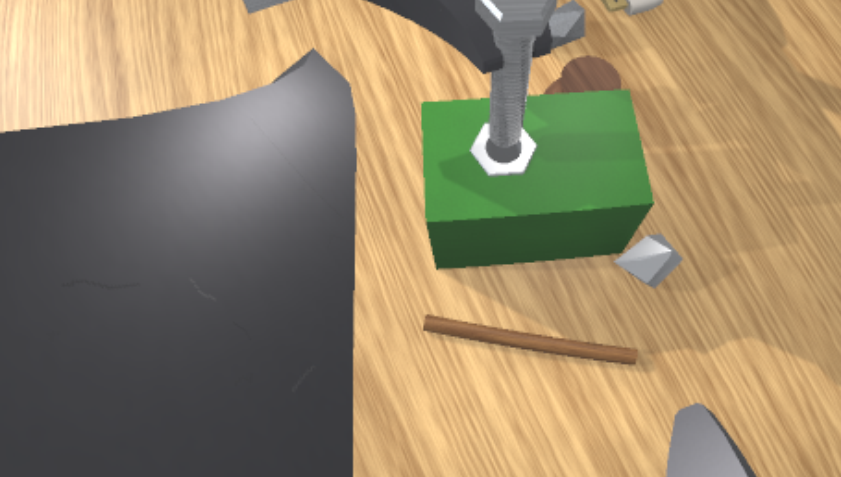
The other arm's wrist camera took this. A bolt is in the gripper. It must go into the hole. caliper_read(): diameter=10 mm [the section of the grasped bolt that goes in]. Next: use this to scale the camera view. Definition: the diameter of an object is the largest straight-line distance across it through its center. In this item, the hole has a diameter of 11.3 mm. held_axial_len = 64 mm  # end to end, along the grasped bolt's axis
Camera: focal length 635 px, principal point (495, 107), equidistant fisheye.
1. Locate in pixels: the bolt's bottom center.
(505, 133)

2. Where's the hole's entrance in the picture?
(503, 147)

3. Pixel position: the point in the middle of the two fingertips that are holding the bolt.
(519, 59)

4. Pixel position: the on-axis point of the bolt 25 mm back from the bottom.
(509, 88)

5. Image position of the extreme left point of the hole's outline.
(485, 145)

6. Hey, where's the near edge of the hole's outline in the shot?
(502, 163)

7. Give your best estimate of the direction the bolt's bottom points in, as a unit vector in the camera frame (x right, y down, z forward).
[-0.03, 0.51, 0.86]

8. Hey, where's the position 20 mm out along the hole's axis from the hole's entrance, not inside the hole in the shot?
(506, 114)

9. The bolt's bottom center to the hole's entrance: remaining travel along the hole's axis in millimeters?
8.5 mm

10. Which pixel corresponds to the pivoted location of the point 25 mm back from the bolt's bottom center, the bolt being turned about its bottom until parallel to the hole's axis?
(508, 88)

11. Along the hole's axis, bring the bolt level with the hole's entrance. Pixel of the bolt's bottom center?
(504, 147)
